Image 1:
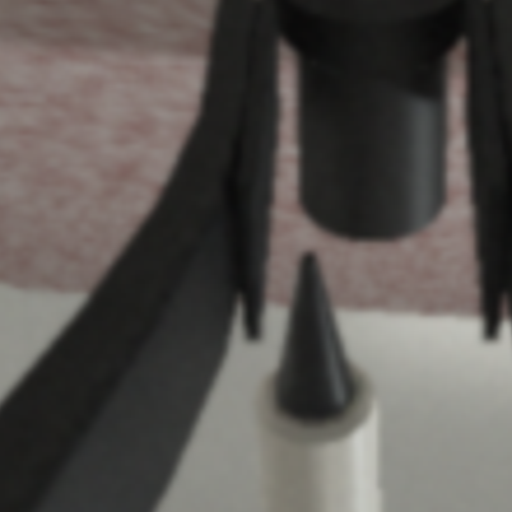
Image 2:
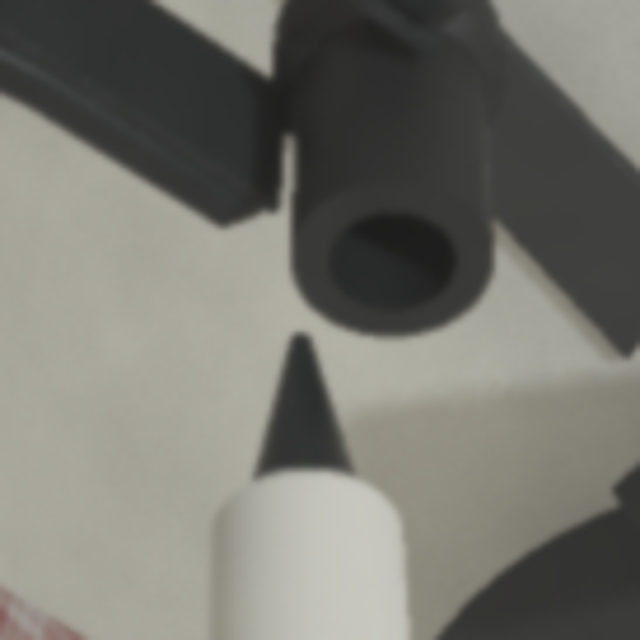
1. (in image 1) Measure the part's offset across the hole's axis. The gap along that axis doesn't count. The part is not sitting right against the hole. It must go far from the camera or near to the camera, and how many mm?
Far from the camera, by 3 mm.
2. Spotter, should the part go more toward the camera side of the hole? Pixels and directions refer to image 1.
No
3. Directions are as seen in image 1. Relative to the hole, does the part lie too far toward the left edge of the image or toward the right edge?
It lies too far toward the left edge.
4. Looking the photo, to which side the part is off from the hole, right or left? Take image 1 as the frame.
Left
